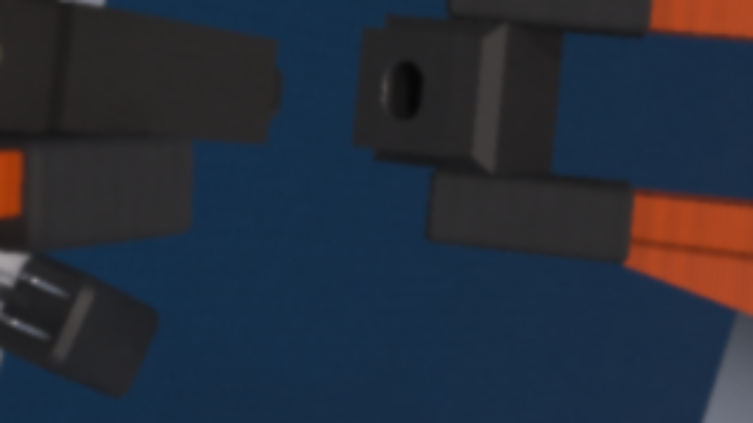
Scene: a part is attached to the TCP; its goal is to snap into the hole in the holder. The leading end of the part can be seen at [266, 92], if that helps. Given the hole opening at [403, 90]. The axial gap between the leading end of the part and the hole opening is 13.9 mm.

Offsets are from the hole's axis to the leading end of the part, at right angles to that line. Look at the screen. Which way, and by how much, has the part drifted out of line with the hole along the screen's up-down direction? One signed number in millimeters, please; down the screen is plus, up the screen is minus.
+0.9 mm
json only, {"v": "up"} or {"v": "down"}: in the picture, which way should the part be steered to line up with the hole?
{"v": "up"}
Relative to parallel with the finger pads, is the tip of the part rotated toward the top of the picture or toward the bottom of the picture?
down
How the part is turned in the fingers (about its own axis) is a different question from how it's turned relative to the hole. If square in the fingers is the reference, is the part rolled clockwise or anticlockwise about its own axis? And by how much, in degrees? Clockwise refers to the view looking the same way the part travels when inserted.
clockwise, 4°
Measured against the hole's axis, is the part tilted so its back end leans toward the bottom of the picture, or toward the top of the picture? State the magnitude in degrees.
up, 2°
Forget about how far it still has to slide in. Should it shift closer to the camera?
Yes
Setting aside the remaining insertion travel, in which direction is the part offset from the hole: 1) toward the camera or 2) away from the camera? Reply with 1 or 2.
2
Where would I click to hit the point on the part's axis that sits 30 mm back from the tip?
[47, 64]
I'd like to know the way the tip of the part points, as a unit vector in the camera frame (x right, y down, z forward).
[0.50, 0.07, 0.86]
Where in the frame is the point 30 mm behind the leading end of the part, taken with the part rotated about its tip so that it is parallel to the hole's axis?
[48, 79]
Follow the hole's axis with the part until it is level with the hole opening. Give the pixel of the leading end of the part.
[342, 96]
